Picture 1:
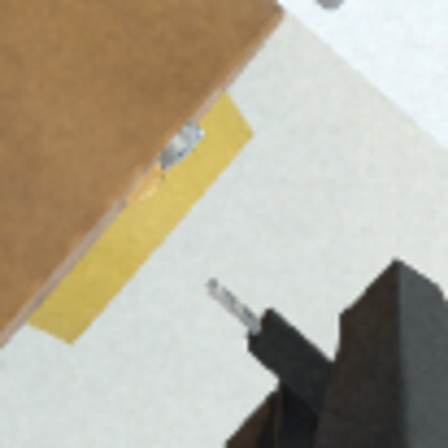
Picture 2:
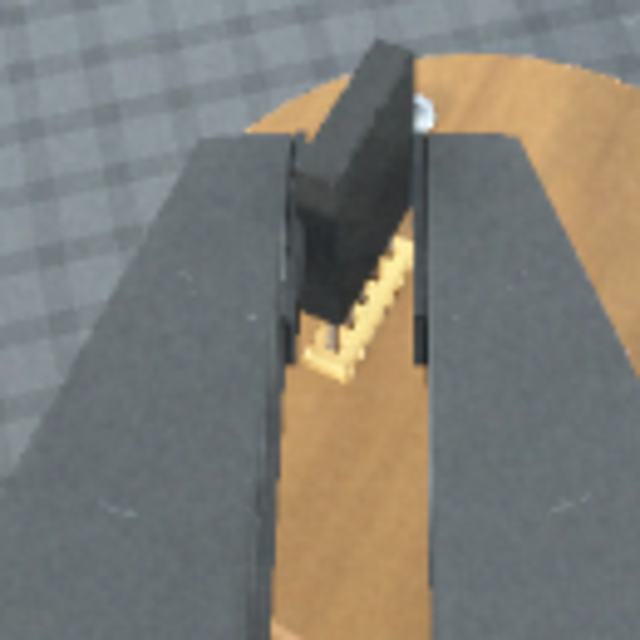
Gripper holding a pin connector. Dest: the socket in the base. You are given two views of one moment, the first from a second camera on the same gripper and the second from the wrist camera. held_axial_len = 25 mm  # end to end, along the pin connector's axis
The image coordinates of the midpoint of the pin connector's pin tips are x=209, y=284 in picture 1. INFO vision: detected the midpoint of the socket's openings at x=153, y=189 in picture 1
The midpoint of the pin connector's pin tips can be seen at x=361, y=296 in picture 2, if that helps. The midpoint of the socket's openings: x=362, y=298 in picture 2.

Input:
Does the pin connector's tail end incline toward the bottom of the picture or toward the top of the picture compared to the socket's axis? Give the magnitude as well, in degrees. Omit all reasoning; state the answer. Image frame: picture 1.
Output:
0 degrees

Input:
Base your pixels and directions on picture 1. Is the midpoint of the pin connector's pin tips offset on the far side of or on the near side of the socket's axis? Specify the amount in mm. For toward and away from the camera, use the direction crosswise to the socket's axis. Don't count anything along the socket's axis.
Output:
Near side, 5.3 mm

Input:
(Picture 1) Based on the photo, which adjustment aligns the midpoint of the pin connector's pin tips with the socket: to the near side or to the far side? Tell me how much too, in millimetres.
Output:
Far side, 5.3 mm

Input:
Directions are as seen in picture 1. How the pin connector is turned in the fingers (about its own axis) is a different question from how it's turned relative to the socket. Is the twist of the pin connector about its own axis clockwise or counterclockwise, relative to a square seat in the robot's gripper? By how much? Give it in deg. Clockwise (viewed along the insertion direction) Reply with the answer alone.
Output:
Clockwise, 26 degrees
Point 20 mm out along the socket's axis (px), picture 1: x=317, y=332
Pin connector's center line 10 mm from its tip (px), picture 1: x=293, y=358
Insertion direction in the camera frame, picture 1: [-0.76, -0.65, 0.03]
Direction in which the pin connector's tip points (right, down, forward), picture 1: [-0.76, -0.65, 0.04]
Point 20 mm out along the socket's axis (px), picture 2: x=359, y=155
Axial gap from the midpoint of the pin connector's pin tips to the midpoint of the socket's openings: 9.4 mm
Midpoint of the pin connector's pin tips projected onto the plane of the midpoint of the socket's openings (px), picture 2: x=363, y=360
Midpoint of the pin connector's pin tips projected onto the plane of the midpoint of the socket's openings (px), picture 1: x=130, y=214
